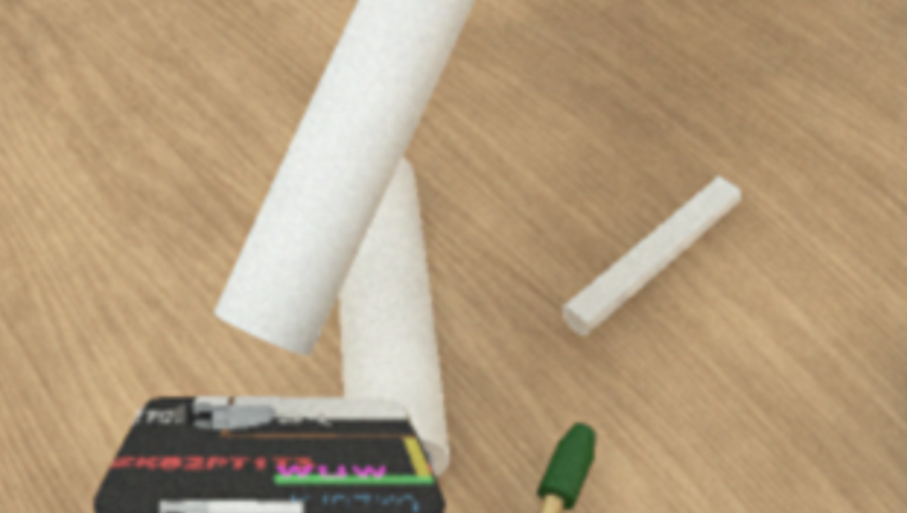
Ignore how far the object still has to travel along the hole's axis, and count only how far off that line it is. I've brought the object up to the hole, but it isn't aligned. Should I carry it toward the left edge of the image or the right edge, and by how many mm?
The left edge, 3.9 mm
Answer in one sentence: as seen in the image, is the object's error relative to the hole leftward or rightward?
Its error is rightward.
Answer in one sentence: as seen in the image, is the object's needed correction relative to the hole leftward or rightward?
Its needed correction is leftward.
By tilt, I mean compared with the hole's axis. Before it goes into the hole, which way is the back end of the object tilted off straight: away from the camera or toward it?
The back end is tilted 6° away from the camera.
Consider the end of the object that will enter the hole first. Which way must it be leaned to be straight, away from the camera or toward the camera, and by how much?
Away from the camera, 6°
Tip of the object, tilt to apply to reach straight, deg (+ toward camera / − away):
-6°
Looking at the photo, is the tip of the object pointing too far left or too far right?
It's pointing too far left.
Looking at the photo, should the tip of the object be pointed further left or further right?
It should be pointed further right.
